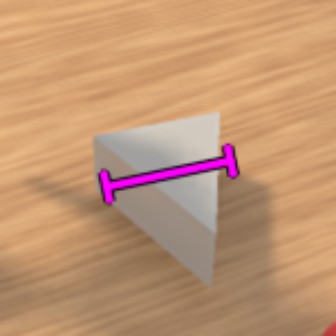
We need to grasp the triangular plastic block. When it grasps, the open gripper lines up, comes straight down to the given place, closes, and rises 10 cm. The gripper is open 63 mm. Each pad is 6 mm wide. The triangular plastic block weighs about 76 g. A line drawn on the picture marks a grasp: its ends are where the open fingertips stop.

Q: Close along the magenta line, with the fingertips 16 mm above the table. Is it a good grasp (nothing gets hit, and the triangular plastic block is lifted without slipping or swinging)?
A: Yes.
